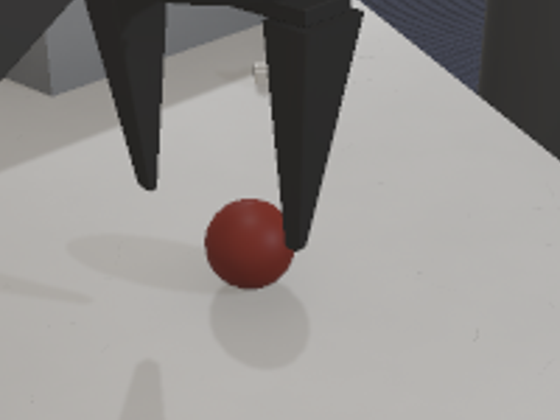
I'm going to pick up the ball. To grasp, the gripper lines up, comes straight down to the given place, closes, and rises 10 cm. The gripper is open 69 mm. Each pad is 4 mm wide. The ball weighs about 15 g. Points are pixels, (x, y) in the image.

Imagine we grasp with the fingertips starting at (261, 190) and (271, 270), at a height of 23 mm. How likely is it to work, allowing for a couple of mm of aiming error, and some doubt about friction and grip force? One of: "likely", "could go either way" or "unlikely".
could go either way
